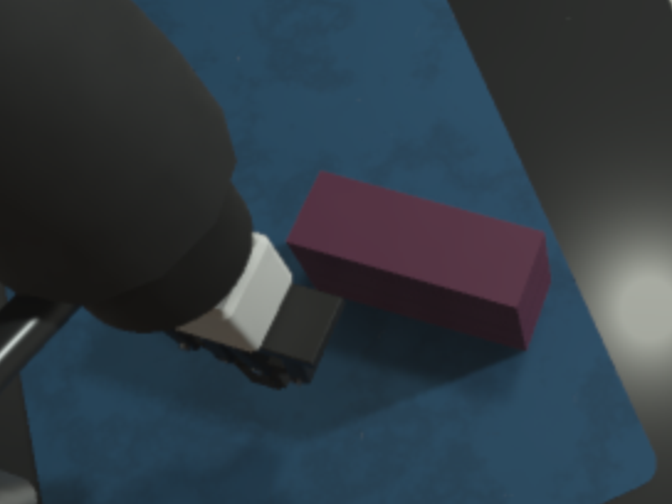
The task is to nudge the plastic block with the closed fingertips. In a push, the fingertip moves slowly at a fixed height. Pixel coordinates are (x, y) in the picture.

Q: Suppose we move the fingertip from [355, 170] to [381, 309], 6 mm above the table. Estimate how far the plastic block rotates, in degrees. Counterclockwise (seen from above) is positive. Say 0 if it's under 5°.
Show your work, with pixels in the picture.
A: In the picture, it goes mostly down.
The center of mass is at [425, 262]. Projected to the push's height, it's at [432, 280].
The push's line passes left of the center of mass.
Pushing down, left of the center of mass, turns it counterclockwise.
Answer: 38
